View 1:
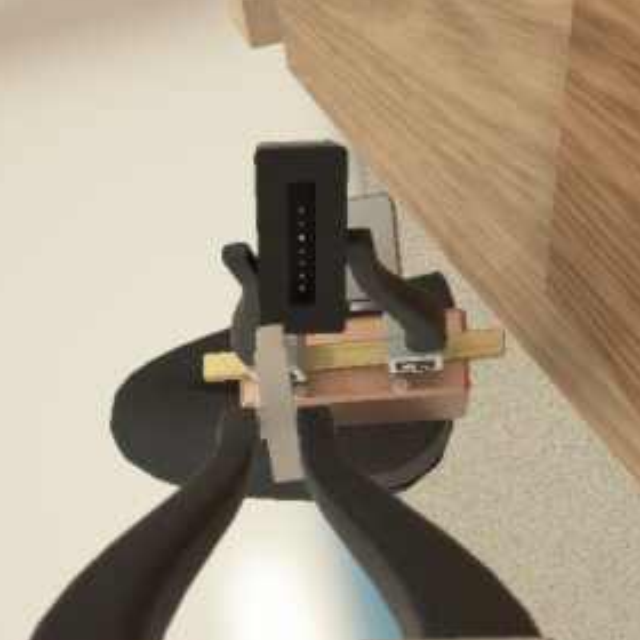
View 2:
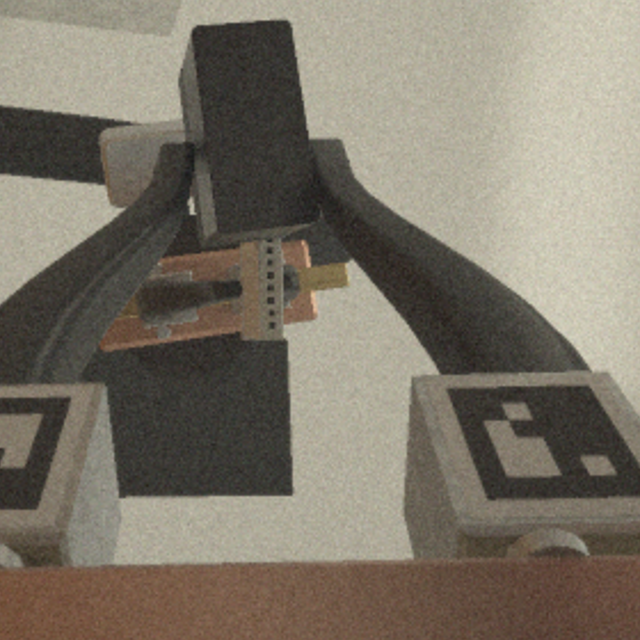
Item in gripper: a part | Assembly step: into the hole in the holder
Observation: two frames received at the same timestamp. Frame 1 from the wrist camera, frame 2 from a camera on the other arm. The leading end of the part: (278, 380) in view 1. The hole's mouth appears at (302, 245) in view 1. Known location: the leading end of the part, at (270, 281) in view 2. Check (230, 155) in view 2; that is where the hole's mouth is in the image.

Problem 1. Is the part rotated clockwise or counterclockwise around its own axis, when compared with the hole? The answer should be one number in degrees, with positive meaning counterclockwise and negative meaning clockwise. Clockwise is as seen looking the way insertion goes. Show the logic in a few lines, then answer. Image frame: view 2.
Across its leading end, its midline runs from (269, 224) to (272, 339)
Matched to the hole, that would run from (262, 225) to (279, 339)
So it's rolled about 7° counterclockwise
Final answer: +7
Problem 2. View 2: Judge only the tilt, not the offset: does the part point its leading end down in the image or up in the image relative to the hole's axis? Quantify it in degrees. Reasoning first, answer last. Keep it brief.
Leading end at (270, 281)
20 mm back along its center line: (253, 284)
If it were straight, that would be at (253, 284)
The difference has a component of 0.0 px up in the image
At about 4.45 px/mm, that's 0.0 / 4.45 = 0.0 mm
Its rear end leans asin(0.0 / 20) = 0° that way
Final answer: 0 degrees
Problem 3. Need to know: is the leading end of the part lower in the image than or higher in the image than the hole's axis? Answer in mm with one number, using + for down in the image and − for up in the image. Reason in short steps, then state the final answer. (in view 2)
Leading end at (270, 281), hole at (230, 155)
Gap along the axis ≈ 4.0 mm
Pushed straight in, it lands at (274, 280)
Its miss has a component of 124.5 px down in the image
Scale that way ≈ 4.99 px/mm
Offset = 124.5 / 4.99 = 24.9 mm
Final answer: +24.9
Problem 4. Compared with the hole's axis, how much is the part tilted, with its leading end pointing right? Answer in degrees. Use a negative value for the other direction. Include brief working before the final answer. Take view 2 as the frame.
Leading end at (270, 281)
20 mm back along its center line: (253, 284)
If it were straight, that would be at (253, 284)
The difference has a component of 0.0 px right
At about 4.32 px/mm, that's 0.0 / 4.32 = 0.0 mm
Its rear end leans asin(0.0 / 20) = 0° that way
Final answer: 0
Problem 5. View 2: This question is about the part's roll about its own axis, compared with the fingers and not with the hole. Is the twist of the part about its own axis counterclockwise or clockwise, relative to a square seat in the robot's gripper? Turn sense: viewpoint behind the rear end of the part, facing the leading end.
counterclockwise
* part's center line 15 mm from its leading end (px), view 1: (279, 406)
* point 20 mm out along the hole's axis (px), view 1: (306, 264)
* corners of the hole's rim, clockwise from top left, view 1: (287, 182), (315, 181), (316, 304), (289, 305)
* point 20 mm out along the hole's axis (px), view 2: (218, 172)
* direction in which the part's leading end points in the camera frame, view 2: [0.15, -0.19, -0.97]
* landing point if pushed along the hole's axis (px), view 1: (278, 373)
